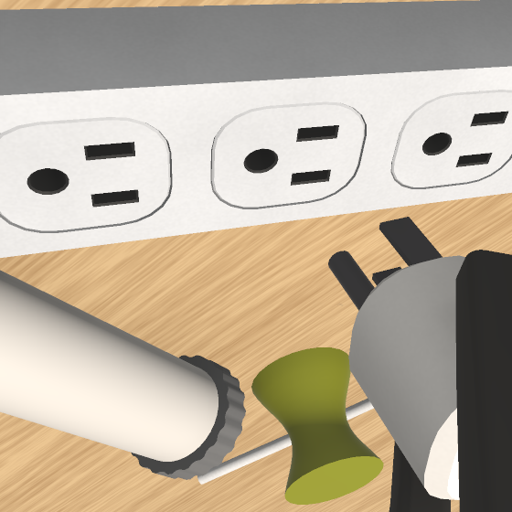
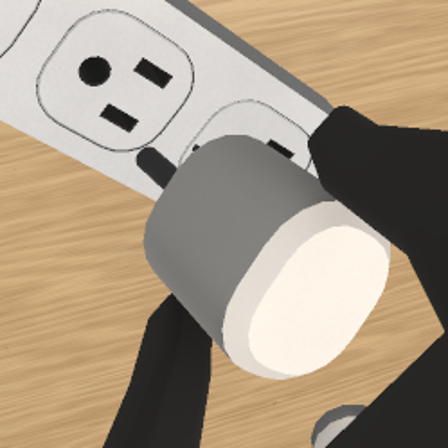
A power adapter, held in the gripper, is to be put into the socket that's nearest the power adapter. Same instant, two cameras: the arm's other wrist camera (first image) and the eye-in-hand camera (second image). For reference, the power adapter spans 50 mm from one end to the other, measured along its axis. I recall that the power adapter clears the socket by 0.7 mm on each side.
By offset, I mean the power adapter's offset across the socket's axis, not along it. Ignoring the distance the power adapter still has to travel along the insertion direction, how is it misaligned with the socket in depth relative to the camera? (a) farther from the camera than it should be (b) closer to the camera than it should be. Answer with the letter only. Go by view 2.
a
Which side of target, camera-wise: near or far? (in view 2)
Far.
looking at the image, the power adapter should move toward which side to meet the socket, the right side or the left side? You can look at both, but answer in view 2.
the left side
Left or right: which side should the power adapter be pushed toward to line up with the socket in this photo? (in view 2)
left
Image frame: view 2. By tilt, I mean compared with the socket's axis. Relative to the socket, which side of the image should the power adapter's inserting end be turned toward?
Right
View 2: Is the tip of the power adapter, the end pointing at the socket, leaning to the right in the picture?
No
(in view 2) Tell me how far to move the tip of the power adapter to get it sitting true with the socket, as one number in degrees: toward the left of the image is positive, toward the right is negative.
-14°
